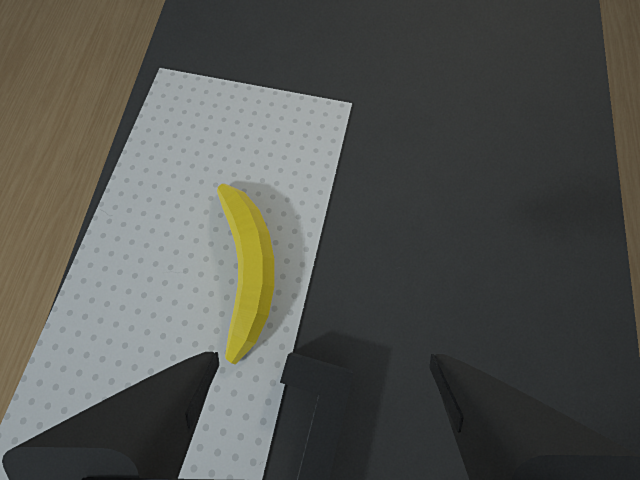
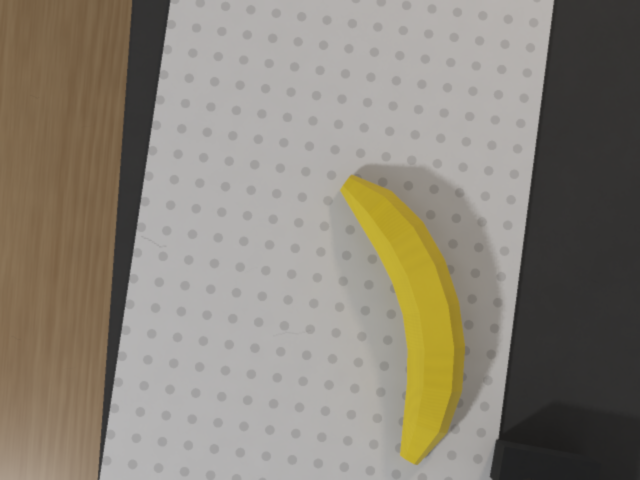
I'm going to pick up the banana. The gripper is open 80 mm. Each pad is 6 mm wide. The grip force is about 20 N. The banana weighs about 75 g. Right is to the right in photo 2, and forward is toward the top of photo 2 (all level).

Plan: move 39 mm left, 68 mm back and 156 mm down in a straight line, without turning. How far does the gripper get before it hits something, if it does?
About 145 mm
